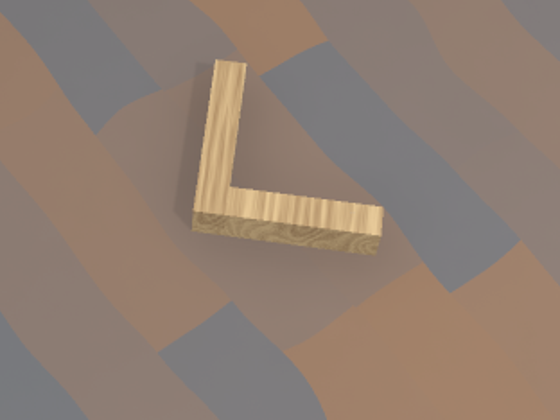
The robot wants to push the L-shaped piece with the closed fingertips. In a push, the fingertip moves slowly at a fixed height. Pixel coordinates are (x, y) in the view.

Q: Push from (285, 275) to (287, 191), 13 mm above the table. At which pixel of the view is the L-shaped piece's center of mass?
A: (257, 180)

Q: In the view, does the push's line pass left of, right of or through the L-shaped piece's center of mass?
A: Right of it

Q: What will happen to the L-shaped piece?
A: It slides, and turns counterclockwise by about 20° (seen from above).
